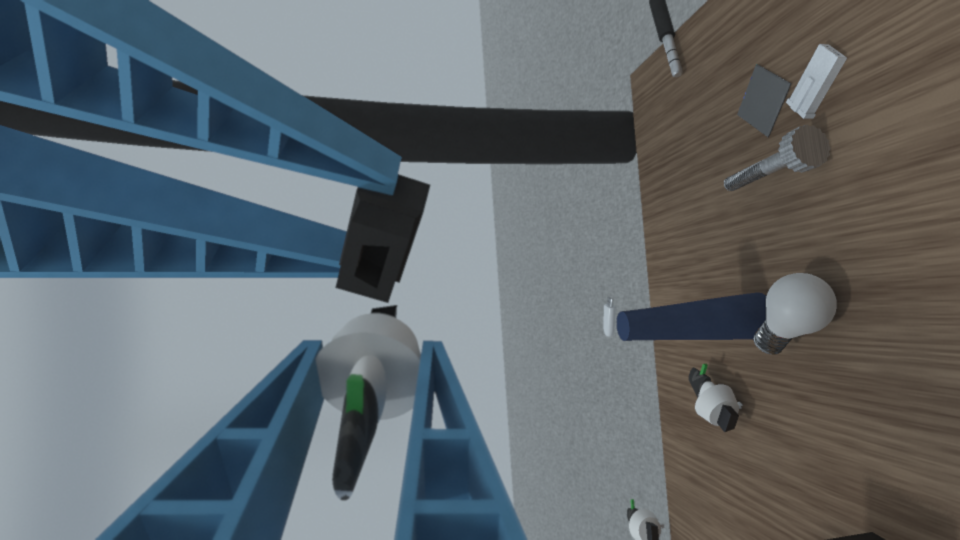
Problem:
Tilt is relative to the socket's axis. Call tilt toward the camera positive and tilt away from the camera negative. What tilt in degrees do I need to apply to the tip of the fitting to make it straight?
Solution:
+8°
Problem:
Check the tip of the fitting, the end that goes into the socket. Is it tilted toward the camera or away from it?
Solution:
Away from it
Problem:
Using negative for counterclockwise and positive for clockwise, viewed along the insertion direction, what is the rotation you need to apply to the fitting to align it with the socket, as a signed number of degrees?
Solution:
+12°
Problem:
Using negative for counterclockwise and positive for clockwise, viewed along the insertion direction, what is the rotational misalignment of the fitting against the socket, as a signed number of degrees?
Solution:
-12°
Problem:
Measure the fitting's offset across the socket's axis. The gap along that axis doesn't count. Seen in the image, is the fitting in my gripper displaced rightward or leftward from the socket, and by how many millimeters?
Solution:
Rightward, 7 mm
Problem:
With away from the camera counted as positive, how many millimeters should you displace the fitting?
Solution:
-7 mm
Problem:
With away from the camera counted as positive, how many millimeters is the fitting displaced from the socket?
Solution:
7 mm
